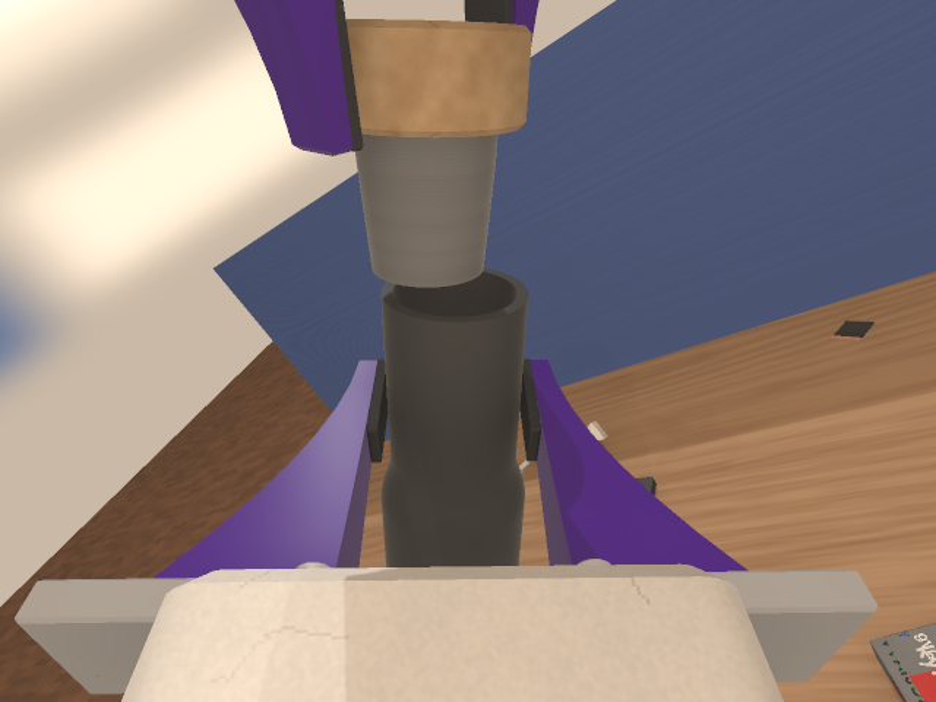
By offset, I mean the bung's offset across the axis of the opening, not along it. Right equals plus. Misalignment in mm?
-5.4 mm

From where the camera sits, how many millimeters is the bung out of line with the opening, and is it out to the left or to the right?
5.4 mm, to the left

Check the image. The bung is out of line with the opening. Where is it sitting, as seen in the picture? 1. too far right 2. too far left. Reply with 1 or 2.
2
